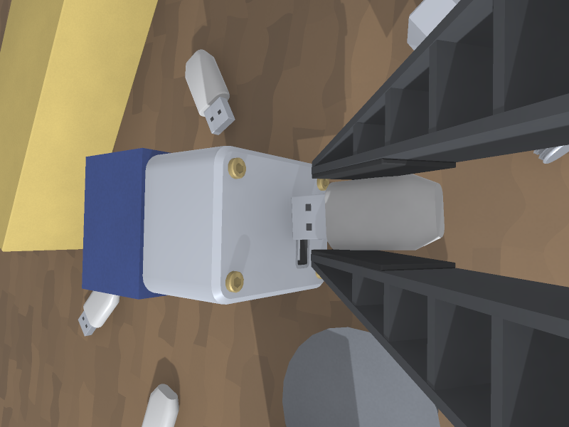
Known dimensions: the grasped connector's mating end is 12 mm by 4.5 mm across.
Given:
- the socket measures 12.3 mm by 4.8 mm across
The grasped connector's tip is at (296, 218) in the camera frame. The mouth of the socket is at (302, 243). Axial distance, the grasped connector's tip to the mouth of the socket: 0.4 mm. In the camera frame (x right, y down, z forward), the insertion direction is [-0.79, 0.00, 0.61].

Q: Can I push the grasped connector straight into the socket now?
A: No. Swing the grasped connector's rear end 2.6° toward the bottom of the picture, pivoting on its leading end. Move the grasped connector 7.1 mm toward the bottom of the picture and 4.0 mm to the far side. Then guide it straight in.

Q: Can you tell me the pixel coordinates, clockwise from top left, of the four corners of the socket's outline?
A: (298, 221), (307, 222), (307, 264), (297, 265)

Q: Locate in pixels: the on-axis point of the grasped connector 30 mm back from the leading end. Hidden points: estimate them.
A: (397, 212)

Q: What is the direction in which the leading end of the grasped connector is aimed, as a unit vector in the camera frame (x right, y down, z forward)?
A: [-0.80, 0.05, 0.60]

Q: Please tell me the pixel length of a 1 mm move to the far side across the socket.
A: 2.0

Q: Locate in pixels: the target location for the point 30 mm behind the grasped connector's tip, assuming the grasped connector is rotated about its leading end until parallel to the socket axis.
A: (397, 218)

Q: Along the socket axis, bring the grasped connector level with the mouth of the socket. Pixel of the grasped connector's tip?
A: (295, 218)
